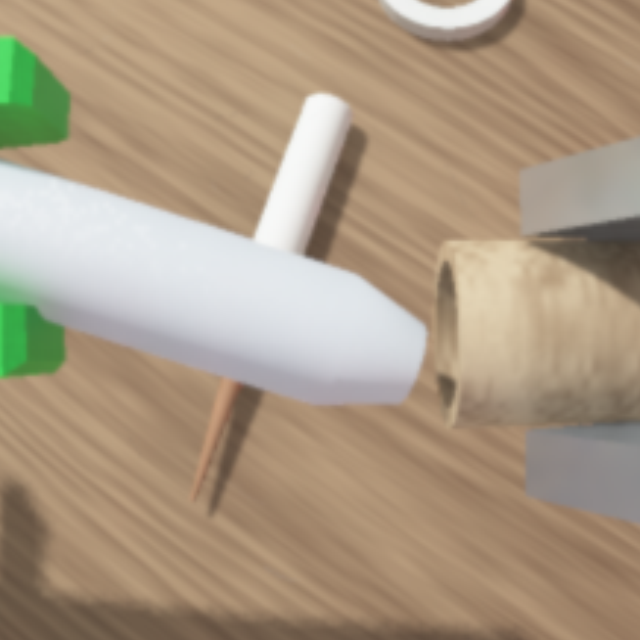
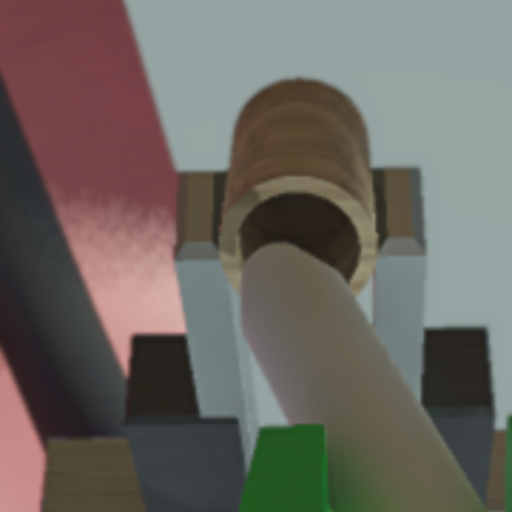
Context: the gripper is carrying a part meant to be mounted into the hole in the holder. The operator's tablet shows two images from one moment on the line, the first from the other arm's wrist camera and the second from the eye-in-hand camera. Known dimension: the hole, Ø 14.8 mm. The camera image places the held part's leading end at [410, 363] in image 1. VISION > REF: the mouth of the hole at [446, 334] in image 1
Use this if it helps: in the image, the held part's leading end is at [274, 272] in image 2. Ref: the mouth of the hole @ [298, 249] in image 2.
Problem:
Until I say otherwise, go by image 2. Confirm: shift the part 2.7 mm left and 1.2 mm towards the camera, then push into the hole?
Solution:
Not yet. That move goes the wrong way. Tilt the part's back end 19 deg left and 6 deg towards the camera, pivoting on its tip. Shift the part 2.7 mm right and 1.2 mm towards the camera. Then push it straight in.
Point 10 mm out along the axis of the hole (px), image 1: [345, 336]
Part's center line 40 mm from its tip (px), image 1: [15, 236]
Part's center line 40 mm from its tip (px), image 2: [398, 494]
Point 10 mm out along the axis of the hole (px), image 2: [297, 290]
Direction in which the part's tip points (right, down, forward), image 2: [-0.36, -0.65, 0.67]
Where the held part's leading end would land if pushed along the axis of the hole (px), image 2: [275, 258]
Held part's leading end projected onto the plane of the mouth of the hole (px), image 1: [448, 362]
